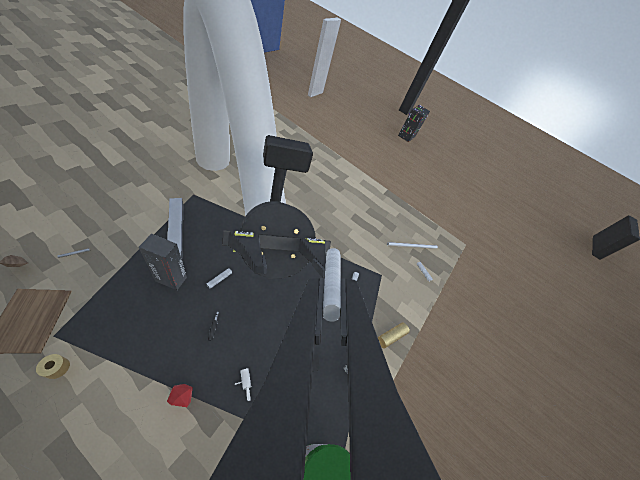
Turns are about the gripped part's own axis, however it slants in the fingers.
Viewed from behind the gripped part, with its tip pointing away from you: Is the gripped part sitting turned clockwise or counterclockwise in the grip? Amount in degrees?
Clockwise, 1.6 degrees

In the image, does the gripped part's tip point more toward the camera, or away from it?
Away
